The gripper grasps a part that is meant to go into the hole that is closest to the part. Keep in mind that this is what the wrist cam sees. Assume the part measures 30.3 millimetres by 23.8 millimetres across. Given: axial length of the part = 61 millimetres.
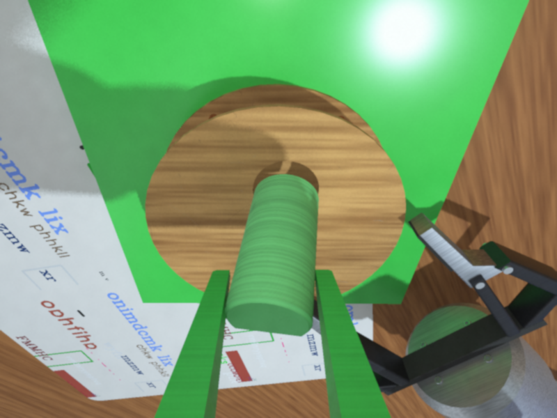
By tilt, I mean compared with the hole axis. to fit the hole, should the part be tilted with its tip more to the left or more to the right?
left

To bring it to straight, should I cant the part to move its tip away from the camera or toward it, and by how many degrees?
Tip away from the camera, 8°
